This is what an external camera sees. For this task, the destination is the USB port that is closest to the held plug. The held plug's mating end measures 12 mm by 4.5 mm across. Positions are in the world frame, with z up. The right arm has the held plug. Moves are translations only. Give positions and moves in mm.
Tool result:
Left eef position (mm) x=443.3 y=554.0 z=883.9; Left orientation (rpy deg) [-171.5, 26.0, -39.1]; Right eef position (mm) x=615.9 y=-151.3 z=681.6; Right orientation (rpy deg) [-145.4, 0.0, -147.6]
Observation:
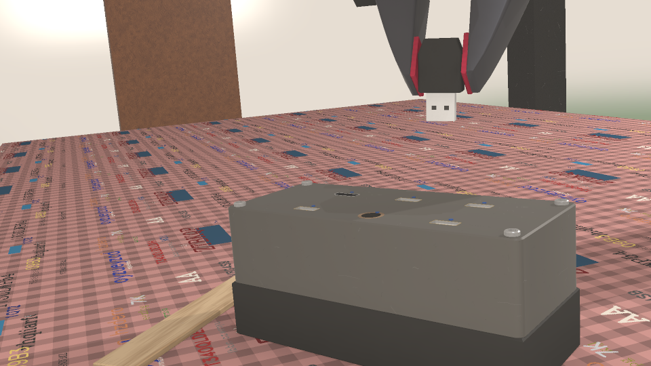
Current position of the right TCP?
x=615.9 y=-151.3 z=681.6
